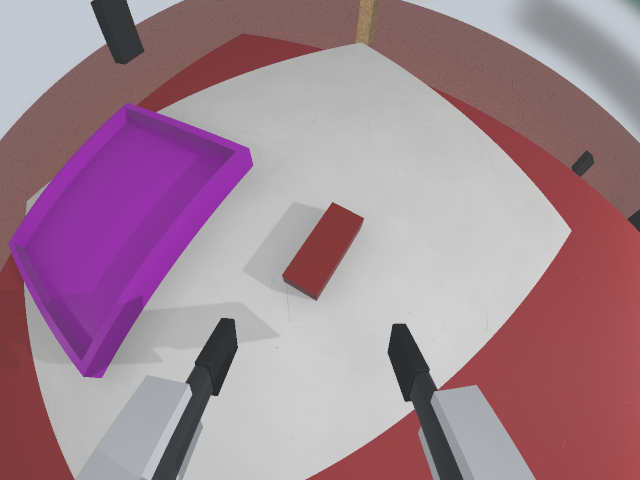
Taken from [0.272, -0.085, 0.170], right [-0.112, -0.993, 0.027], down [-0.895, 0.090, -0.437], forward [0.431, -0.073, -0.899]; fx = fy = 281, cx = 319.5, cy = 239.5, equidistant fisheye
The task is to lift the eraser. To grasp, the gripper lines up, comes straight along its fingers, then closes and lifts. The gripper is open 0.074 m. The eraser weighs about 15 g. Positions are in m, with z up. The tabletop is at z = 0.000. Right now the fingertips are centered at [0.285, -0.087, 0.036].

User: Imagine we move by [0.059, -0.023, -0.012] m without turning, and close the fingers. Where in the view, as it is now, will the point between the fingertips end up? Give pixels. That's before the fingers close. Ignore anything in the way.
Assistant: [341, 235]

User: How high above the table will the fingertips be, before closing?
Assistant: 0.023 m

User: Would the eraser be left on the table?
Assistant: Yes.
